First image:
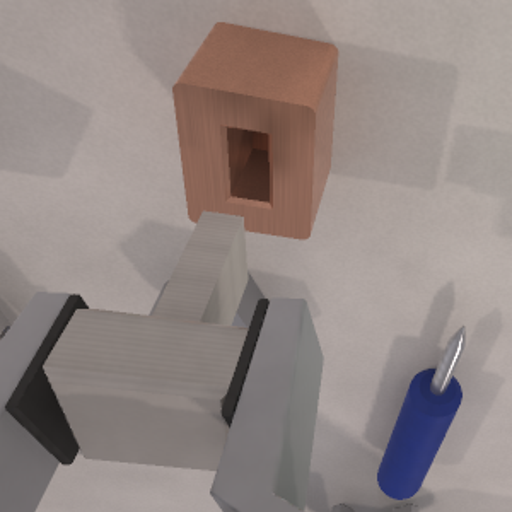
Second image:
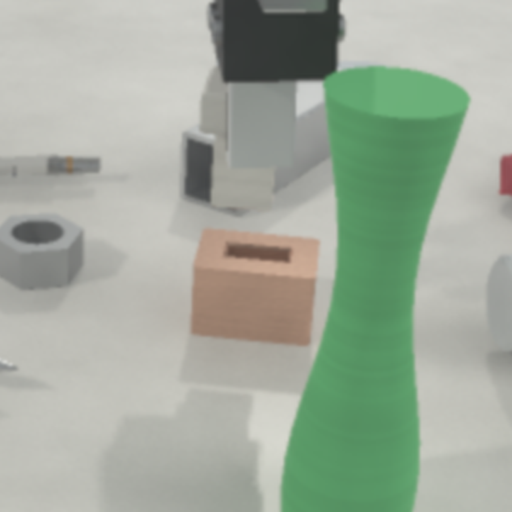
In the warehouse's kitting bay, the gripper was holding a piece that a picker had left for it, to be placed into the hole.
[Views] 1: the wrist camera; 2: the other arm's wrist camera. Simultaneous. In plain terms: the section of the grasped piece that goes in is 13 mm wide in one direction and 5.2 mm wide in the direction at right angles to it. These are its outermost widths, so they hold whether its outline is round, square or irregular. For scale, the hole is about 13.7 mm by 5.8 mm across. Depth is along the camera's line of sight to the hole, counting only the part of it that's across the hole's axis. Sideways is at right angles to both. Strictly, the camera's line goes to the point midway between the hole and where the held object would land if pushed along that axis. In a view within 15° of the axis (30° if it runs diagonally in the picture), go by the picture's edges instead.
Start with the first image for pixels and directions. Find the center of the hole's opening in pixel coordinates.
[247, 169]

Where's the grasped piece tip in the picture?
[228, 244]

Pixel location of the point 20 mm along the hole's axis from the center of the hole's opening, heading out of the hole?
[203, 270]

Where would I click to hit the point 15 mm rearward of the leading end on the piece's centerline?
[191, 331]

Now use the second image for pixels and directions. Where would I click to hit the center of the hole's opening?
[258, 252]

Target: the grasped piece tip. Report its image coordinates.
[241, 204]

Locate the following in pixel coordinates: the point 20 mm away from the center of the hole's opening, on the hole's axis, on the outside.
[263, 169]

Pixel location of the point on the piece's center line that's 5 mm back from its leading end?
[243, 183]

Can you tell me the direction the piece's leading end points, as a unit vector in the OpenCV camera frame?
[-0.06, 0.92, 0.40]

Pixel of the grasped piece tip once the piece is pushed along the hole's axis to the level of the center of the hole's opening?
[238, 251]

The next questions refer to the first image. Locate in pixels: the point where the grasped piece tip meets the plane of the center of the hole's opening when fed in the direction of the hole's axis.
[250, 190]

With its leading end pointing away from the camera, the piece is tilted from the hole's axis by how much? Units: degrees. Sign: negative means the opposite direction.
0

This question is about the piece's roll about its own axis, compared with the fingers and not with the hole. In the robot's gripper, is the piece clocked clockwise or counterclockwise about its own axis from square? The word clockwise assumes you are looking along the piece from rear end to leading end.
clockwise

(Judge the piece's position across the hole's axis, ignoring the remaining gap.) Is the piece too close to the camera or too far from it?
Too far

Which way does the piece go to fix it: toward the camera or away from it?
Toward the camera, 4 mm.

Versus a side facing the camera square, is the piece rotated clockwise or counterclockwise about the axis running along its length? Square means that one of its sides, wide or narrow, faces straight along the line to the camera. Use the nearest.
counterclockwise
